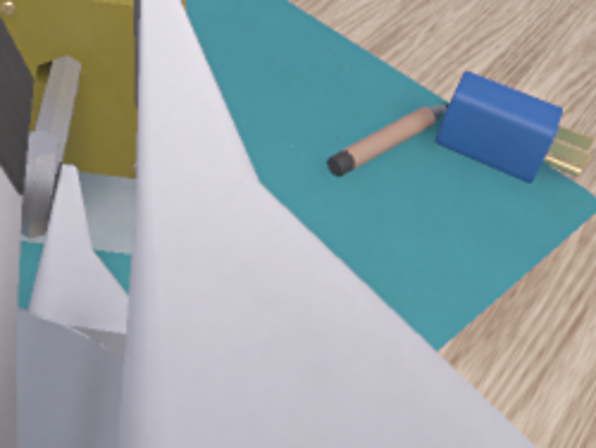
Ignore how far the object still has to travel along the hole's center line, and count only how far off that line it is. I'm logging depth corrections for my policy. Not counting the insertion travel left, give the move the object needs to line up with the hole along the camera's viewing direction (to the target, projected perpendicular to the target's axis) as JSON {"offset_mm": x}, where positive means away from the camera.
{"offset_mm": 5.1}

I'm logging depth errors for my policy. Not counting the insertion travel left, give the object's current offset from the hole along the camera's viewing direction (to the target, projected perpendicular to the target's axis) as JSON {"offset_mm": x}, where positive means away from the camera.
{"offset_mm": -5.1}

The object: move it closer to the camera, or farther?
Farther

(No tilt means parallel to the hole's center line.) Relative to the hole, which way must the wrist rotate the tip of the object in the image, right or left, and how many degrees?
Left, 2 degrees

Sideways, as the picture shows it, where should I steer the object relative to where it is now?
Further left

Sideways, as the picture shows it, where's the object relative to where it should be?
Too far right

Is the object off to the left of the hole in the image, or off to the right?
It's off to the right.
